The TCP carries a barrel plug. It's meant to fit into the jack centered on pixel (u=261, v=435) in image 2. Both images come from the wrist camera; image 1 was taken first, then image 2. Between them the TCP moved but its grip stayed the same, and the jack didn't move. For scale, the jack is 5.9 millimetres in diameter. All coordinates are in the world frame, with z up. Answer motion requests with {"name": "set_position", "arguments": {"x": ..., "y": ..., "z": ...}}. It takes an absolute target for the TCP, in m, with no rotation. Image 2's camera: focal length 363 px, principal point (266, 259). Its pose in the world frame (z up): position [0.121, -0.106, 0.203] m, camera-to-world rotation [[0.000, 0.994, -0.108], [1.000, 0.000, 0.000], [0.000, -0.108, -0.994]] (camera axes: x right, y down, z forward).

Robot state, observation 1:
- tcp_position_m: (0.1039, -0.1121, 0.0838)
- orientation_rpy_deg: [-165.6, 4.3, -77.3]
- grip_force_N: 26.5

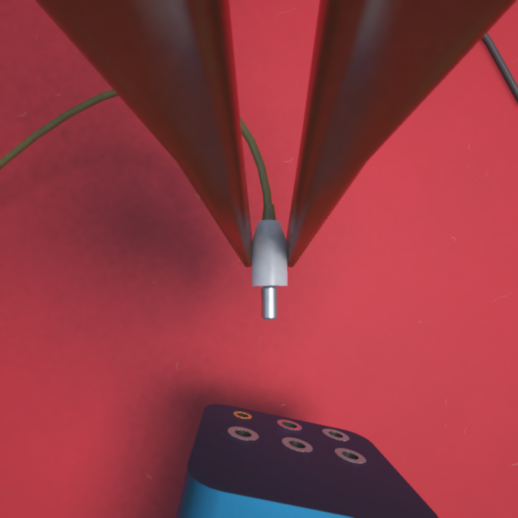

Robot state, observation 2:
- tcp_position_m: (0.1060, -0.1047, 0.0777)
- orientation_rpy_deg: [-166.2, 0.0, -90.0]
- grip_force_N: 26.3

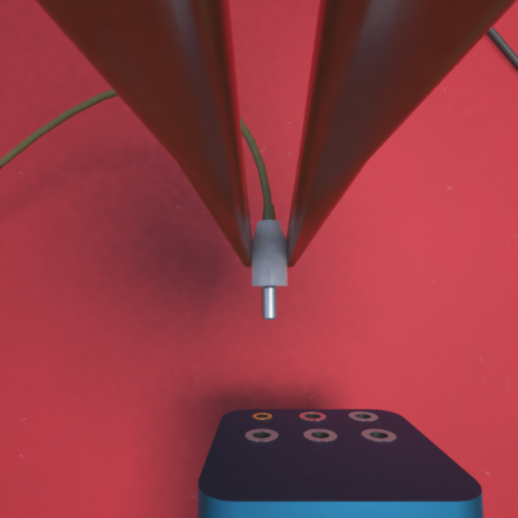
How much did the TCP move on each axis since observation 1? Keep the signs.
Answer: (0.0021, 0.0074, -0.0061)

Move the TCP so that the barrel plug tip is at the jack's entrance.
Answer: {"name": "set_position", "arguments": {"x": 0.1424, "y": -0.1073, "z": 0.0770}}
